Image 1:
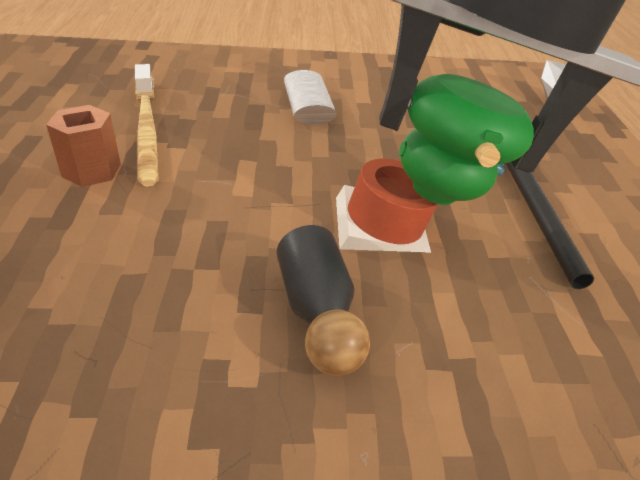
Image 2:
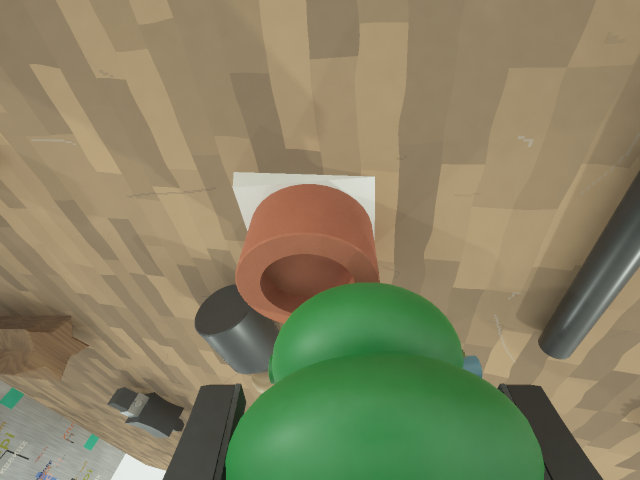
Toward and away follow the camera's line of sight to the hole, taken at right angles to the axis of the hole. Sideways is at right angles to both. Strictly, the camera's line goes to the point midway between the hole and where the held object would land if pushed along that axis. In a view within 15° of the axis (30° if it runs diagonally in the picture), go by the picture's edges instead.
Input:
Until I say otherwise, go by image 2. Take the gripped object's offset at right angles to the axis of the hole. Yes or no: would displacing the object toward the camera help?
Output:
Yes
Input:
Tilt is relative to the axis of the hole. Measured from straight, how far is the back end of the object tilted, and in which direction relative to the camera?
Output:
5.3°, toward the camera
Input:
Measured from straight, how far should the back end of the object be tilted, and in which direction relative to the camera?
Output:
5.3°, away from the camera
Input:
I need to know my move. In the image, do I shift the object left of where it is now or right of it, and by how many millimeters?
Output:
Left of it, 13.7 mm
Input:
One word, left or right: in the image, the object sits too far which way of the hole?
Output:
right
